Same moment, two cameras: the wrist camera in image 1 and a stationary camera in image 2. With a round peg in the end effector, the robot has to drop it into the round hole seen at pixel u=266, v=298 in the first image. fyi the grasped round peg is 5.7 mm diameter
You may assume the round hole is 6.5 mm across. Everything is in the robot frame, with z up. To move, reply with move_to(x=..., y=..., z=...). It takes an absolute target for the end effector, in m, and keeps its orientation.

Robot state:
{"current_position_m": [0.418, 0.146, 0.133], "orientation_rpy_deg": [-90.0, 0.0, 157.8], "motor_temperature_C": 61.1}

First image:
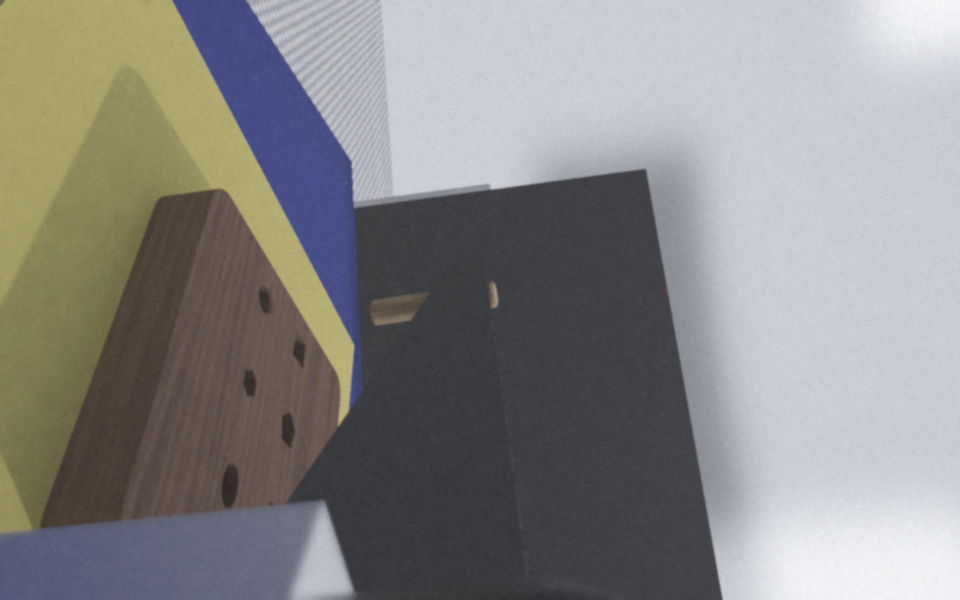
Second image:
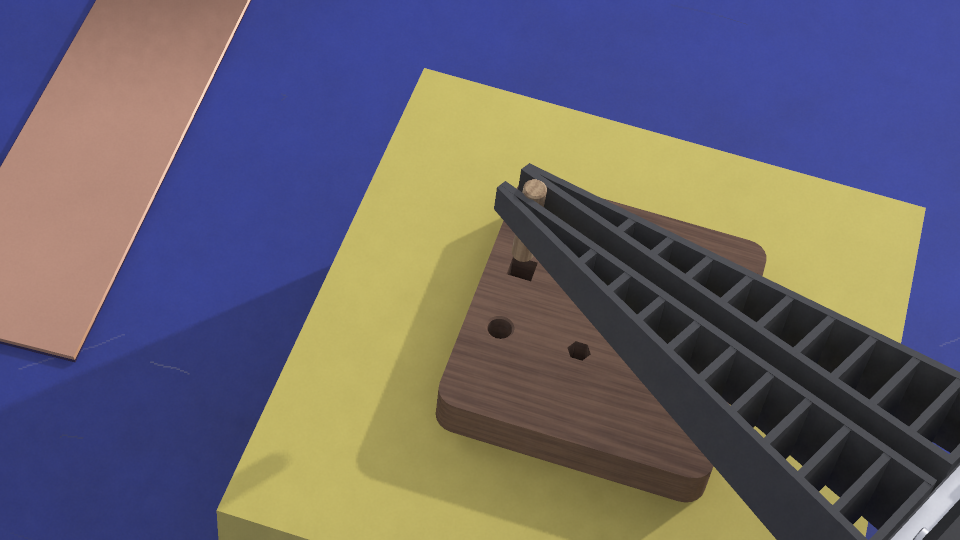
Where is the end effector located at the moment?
[0.418, 0.146, 0.133]
